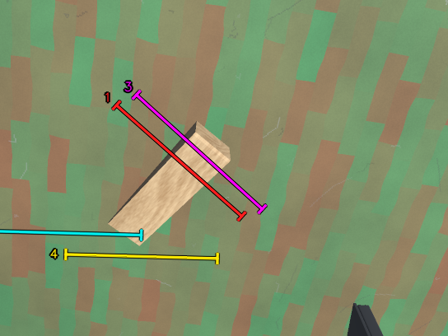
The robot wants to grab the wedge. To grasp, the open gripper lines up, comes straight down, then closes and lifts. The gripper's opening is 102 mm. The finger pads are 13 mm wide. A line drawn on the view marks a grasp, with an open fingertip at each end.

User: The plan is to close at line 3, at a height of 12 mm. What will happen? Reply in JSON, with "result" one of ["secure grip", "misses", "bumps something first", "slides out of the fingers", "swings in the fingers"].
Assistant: {"result": "secure grip"}
